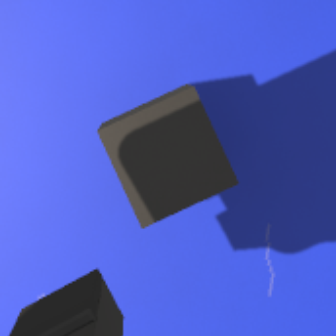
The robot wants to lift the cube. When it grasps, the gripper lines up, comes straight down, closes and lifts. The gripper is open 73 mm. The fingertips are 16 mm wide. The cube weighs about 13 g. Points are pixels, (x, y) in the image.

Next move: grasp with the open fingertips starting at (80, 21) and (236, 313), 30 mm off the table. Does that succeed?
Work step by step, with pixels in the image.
Way in: clear.
Between the pads: nothing. They close 5 mm short of it.
Answer: No
